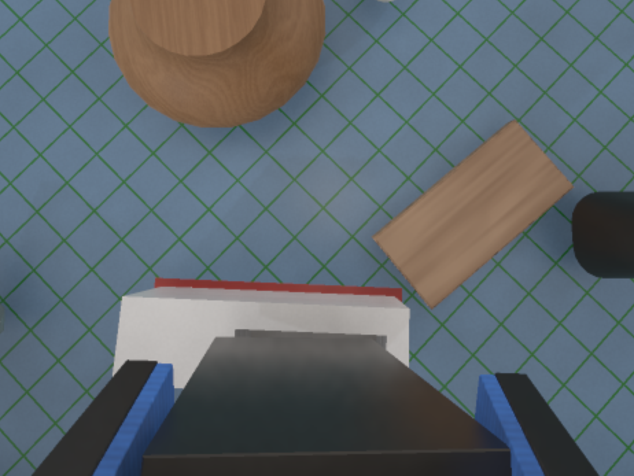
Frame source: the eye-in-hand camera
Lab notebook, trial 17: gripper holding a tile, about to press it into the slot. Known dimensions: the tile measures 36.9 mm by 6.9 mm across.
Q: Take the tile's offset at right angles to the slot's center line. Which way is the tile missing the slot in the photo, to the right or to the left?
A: It's missing it to the left.

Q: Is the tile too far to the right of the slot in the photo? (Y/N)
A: N

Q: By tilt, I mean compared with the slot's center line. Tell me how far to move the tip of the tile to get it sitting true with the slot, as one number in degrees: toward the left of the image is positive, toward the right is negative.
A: -8°

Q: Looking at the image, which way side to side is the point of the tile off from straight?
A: Left

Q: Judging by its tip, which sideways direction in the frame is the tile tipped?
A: Left
